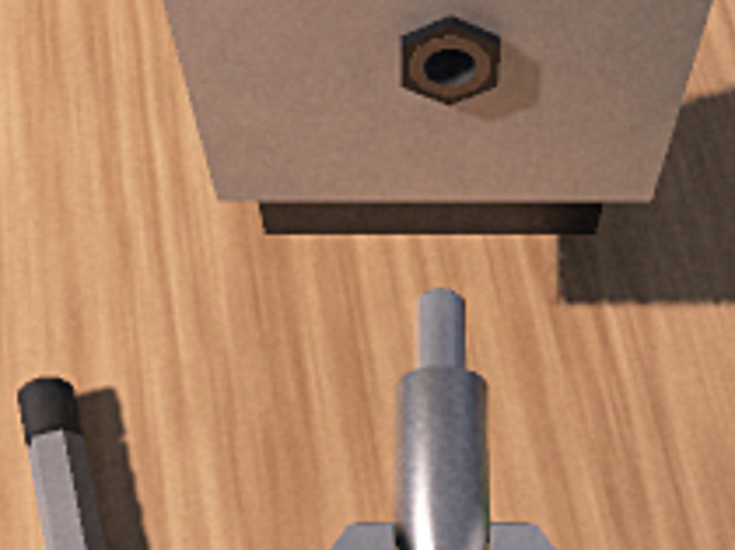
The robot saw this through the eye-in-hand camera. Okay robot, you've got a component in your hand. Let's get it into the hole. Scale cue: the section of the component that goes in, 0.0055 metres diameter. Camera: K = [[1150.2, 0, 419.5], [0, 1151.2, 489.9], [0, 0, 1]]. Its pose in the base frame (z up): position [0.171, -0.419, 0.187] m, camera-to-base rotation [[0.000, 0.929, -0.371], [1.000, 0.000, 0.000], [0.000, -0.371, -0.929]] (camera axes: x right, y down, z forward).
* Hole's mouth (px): (449, 67)
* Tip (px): (440, 297)
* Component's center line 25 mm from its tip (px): (441, 512)
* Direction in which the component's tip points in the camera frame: [0.00, -0.93, 0.37]
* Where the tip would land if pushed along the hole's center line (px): (438, 78)
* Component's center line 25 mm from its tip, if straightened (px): (441, 512)
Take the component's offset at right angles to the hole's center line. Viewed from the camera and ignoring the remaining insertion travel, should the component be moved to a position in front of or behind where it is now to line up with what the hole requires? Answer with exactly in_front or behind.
in_front
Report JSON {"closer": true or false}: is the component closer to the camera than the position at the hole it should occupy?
{"closer": false}
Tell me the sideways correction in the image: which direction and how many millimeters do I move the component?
Right, 1.3 mm
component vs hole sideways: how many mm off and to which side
1.3 mm, left
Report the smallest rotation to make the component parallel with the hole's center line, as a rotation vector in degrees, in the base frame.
[0, 0, 0]
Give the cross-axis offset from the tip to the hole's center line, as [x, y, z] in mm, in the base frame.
[0.0, 1.3, 1.8]
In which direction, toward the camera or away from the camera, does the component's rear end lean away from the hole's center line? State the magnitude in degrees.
0 degrees
